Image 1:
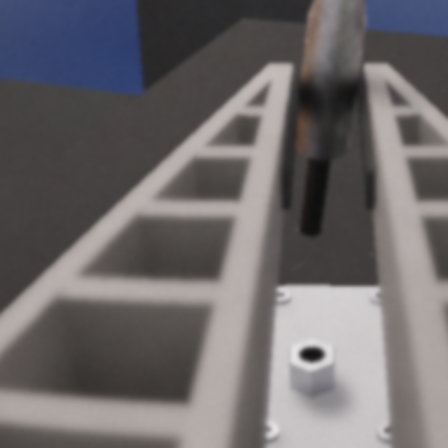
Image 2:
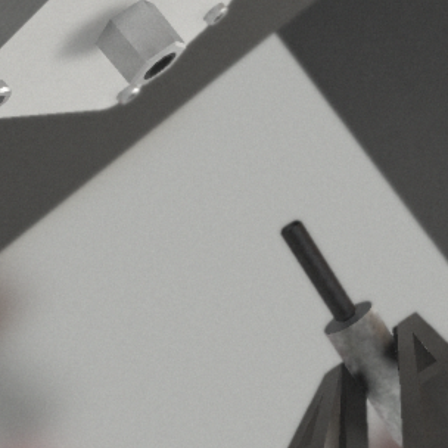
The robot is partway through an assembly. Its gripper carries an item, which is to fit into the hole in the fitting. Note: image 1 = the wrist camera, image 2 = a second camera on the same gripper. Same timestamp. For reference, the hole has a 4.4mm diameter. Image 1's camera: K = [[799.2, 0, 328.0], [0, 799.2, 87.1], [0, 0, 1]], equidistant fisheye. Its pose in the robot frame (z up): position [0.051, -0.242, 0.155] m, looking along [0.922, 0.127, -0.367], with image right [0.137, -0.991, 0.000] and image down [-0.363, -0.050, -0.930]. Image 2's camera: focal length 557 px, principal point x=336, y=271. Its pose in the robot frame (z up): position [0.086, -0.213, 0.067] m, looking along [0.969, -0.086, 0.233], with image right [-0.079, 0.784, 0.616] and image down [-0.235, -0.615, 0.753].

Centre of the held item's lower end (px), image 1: x=310, y=233
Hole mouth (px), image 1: x=311, y=354
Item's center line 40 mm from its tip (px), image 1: x=336, y=24
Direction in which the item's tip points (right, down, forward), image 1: [-0.12, 0.91, 0.40]
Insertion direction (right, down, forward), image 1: [0.00, 0.93, 0.37]
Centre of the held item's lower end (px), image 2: x=288, y=224
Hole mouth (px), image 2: x=160, y=65
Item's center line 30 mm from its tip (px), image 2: x=384, y=374
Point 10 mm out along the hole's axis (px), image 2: x=206, y=121
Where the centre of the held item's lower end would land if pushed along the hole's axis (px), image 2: x=158, y=65
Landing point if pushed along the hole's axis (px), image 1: x=311, y=357
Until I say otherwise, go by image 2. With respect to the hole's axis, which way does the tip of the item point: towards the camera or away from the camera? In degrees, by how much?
Away, 1 deg
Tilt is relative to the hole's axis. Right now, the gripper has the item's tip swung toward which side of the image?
Right
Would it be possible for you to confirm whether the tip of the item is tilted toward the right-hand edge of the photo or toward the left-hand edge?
It is tilted toward the right-hand edge.
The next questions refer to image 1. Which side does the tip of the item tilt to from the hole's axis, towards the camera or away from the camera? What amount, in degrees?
Away, 2 deg
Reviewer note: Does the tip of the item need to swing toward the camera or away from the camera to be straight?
The tip needs to swing 2° toward the camera.
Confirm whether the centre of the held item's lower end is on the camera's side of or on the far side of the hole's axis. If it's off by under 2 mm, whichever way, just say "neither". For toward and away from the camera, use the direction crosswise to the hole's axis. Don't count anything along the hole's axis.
neither
